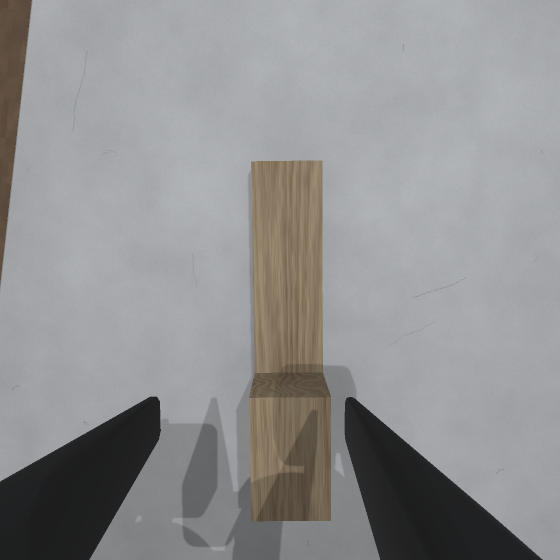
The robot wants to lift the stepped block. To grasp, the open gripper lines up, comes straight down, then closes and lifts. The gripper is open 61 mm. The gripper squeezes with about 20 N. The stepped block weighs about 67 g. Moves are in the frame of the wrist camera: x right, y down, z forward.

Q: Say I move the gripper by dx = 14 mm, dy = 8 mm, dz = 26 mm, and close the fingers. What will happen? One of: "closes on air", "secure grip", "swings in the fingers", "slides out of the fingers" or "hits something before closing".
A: closes on air
